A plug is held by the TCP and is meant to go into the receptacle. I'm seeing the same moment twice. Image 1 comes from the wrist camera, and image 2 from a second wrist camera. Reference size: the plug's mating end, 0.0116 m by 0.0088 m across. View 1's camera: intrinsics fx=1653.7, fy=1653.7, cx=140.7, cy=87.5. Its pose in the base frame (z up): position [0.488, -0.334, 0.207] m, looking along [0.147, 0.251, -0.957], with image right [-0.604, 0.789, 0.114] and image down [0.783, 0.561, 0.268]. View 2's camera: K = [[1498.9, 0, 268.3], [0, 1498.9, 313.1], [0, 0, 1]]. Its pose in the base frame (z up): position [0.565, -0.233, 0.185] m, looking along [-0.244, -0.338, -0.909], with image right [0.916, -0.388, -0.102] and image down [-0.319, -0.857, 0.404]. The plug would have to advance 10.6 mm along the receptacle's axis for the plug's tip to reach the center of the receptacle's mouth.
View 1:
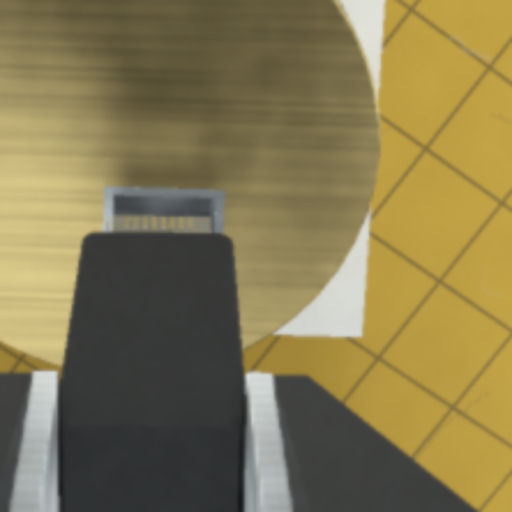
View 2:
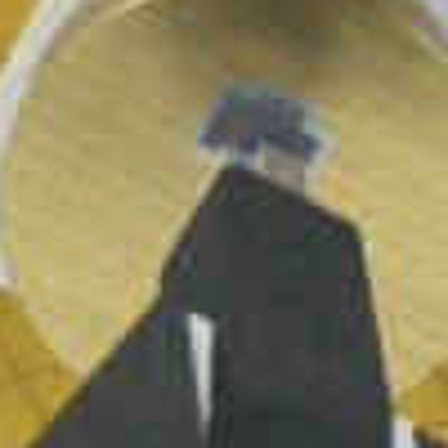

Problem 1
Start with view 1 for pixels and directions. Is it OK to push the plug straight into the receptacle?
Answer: Not yet. Shift the plug 1.8 mm away from the camera. Then slide it straight in.
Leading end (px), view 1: (158, 242)
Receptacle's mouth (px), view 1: (163, 225)
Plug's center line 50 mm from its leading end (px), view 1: (151, 463)
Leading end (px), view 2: (257, 192)
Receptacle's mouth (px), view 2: (261, 141)
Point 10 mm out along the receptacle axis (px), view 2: (261, 175)
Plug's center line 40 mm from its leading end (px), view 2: (265, 377)
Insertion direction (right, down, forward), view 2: [-0.01, -0.47, 0.88]
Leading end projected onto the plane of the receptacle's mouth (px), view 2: (257, 156)
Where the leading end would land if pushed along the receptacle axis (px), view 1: (159, 211)
